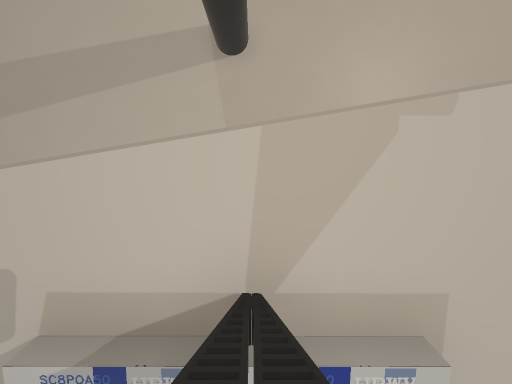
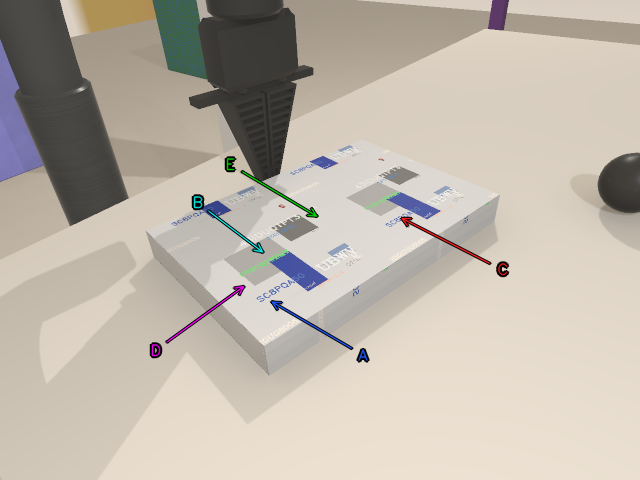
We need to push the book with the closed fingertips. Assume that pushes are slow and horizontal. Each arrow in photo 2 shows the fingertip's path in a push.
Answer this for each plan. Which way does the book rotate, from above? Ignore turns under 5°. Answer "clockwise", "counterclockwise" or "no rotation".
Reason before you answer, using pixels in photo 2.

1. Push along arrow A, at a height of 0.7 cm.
Center of mass: [328, 225]
Path: [351, 348] to [272, 302]
Looking along the push, its line passes 7.6 cm left of the center of mass.
Pushing on the left turns it clockwise.
Answer: clockwise
